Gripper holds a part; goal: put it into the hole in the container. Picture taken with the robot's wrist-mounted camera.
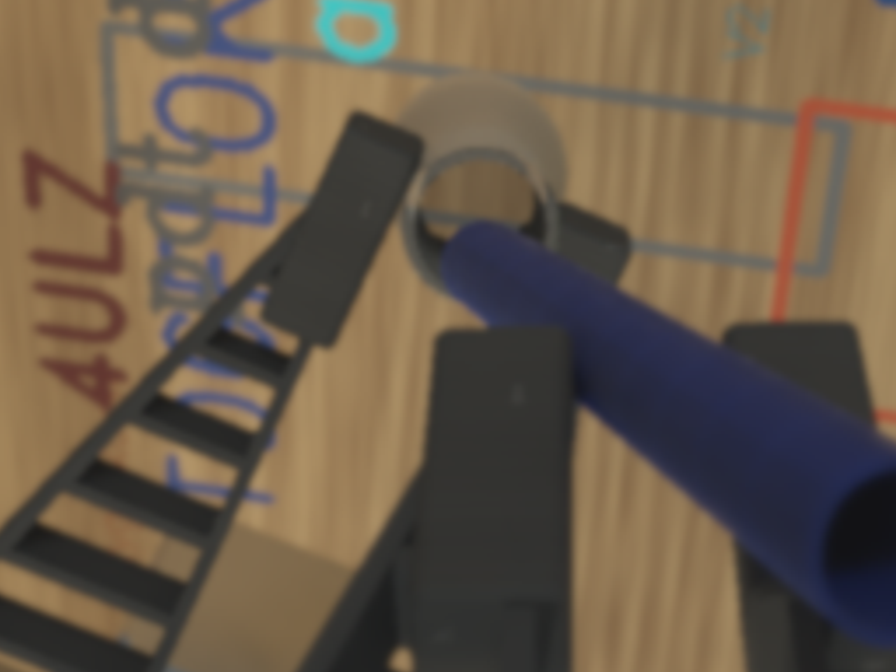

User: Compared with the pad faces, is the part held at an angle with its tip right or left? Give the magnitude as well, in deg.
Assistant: 13.3° left
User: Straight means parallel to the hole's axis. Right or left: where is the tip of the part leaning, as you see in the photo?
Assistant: left
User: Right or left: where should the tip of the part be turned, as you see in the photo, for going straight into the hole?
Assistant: right
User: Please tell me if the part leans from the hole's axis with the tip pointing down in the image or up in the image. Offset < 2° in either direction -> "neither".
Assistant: neither
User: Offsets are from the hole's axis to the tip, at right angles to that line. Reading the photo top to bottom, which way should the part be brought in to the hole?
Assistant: Toward the top
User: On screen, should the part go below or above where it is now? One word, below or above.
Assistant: above
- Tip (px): (484, 264)
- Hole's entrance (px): (480, 226)
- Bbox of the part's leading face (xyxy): [441, 220, 528, 308]
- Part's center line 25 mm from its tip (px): (541, 303)
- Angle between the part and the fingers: 30.9°
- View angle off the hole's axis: 6.4°
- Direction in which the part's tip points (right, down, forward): [-0.24, 0.00, 0.97]
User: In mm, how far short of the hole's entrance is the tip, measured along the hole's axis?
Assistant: Hard to tell from nearly end-on: about 3 to 23 mm. A side view would settle it.
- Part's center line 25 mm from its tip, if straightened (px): (489, 306)
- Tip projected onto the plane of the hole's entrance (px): (483, 249)
